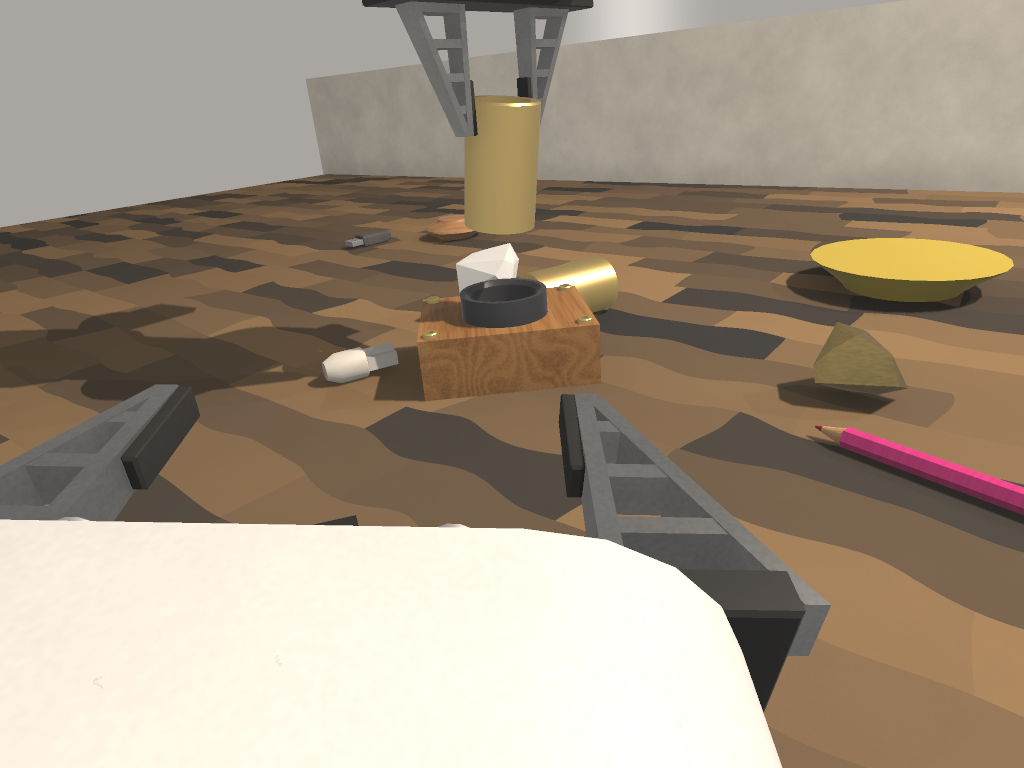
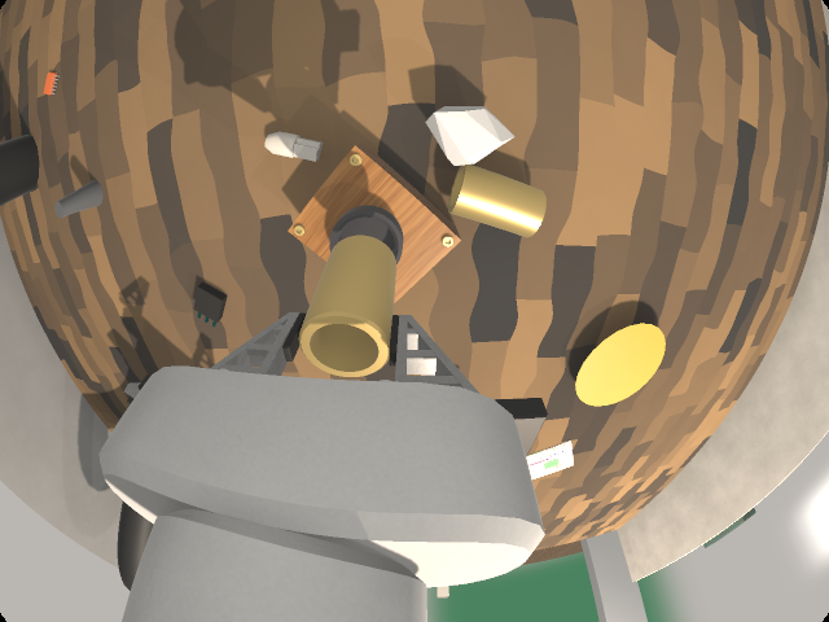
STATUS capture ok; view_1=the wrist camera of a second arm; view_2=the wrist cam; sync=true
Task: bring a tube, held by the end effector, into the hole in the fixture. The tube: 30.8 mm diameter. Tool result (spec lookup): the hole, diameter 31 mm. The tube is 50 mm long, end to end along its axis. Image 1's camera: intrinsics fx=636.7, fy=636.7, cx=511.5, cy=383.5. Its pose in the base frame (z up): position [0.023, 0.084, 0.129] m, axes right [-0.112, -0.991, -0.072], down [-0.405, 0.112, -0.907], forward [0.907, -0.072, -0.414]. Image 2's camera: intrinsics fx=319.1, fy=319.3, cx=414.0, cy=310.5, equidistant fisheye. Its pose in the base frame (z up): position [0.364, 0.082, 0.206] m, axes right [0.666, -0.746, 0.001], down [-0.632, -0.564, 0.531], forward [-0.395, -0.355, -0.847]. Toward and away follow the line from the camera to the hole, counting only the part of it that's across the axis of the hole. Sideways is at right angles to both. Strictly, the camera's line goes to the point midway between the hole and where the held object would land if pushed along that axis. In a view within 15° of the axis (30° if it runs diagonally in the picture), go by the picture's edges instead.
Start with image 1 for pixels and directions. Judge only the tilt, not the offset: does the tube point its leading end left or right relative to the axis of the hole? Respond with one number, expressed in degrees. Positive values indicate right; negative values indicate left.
-6

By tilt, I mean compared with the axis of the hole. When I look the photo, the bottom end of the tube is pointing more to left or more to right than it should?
left

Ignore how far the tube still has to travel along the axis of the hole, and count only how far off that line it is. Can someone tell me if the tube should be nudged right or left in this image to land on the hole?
It should be nudged left.

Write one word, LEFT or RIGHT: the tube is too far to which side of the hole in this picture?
RIGHT

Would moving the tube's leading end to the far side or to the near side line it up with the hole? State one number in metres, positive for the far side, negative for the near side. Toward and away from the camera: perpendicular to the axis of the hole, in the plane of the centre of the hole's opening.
-0.0029

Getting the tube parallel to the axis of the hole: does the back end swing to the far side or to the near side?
far side

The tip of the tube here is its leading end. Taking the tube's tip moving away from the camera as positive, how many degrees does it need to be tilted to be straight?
-5°

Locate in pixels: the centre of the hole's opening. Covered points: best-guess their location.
(503, 290)

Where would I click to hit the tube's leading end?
(499, 224)

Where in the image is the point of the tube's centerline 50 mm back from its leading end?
(502, 100)

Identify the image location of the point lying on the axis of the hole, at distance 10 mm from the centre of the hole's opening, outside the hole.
(501, 268)

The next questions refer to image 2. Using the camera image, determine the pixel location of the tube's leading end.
(362, 266)

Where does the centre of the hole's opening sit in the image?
(365, 246)

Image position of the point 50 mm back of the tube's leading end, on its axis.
(344, 348)

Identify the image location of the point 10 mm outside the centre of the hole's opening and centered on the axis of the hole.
(362, 253)

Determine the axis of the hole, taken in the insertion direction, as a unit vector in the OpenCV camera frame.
[0.00, -0.53, 0.85]

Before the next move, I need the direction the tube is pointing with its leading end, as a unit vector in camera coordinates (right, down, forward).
[-0.01, -0.64, 0.77]

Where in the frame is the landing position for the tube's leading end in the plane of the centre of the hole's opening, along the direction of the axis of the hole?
(370, 243)

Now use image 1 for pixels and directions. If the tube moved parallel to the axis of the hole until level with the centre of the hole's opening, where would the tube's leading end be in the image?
(504, 288)

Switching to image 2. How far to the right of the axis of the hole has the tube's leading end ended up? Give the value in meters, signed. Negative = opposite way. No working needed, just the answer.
+0.0018
